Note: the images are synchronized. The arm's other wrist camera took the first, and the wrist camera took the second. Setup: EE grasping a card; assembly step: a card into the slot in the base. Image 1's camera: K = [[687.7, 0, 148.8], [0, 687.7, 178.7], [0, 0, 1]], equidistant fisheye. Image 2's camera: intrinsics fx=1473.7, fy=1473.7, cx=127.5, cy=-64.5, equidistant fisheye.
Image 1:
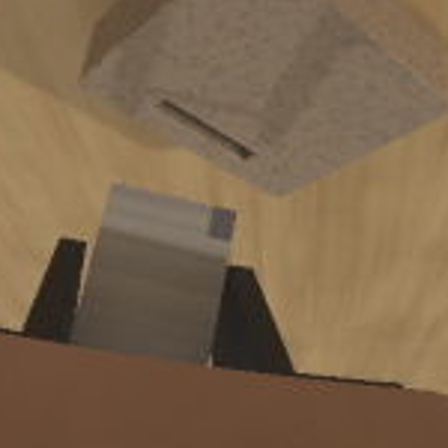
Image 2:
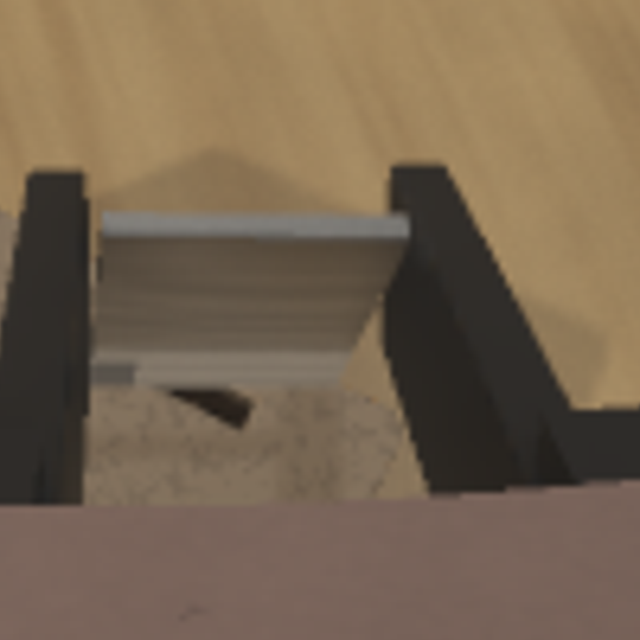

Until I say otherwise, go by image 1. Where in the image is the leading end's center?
(173, 198)
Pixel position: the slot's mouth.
(205, 132)
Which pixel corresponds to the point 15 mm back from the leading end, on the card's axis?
(157, 272)
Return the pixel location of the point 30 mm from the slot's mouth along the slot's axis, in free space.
(189, 257)
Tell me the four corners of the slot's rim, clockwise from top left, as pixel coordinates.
(153, 109), (164, 101), (254, 155), (243, 161)
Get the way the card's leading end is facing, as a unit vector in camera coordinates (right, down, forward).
[0.21, -0.87, 0.44]
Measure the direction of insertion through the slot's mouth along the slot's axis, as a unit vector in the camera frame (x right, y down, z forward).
[0.15, -0.83, 0.54]
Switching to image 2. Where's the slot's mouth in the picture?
(147, 362)
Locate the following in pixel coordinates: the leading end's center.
(210, 378)
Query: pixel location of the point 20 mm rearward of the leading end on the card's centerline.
(238, 291)
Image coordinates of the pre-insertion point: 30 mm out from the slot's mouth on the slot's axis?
(156, 275)
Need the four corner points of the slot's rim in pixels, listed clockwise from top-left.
(56, 296), (257, 401), (242, 429), (39, 323)
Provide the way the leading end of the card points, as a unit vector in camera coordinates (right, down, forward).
[-0.07, 0.63, 0.78]
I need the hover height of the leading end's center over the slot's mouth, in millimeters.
22.5
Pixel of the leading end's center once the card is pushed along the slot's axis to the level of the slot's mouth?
(197, 430)
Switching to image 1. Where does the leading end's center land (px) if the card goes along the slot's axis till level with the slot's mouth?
(187, 105)
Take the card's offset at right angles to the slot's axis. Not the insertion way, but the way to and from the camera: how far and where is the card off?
8.4 mm too close to the camera
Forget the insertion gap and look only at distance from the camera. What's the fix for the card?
Move it away from the camera.
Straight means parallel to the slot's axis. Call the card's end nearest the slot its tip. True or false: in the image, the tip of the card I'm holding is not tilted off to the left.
True
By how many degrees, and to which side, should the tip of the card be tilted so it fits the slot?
4° to the left
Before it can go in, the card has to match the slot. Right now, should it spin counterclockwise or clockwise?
clockwise
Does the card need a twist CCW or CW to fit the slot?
It needs a 29° twist CW.
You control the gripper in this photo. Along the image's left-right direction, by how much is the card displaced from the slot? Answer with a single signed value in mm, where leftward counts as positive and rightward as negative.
+4.6 mm
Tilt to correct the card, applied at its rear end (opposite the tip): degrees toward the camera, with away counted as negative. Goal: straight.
6°
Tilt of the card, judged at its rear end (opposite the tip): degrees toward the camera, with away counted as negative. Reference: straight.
-6°
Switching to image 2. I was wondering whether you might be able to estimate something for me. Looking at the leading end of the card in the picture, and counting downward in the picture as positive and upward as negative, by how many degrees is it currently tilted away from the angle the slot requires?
+7°
